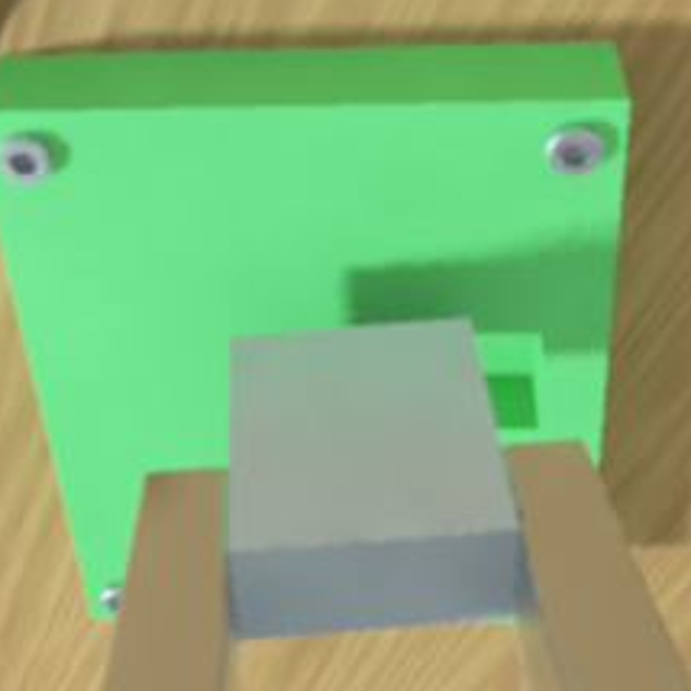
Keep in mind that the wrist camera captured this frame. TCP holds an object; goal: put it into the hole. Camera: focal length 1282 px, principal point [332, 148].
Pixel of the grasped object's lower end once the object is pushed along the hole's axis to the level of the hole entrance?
[354, 323]

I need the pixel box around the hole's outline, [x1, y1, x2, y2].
[295, 334, 543, 429]

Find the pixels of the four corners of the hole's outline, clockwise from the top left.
[295, 335], [543, 334], [538, 429], [304, 429]

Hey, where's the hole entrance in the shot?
[419, 383]

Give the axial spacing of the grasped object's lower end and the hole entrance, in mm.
8.0 mm

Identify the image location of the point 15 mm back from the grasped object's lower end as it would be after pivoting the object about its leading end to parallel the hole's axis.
[346, 470]

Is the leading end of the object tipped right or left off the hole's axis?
Left

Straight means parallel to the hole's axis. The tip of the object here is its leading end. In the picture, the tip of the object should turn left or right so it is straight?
right

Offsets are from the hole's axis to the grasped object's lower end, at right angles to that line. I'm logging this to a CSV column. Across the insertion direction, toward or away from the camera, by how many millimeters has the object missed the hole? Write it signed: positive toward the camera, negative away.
9.4

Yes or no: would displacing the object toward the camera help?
No

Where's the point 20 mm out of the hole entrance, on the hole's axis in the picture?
[421, 512]

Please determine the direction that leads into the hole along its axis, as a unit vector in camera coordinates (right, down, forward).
[0.05, -0.55, 0.83]

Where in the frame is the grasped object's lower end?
[351, 369]
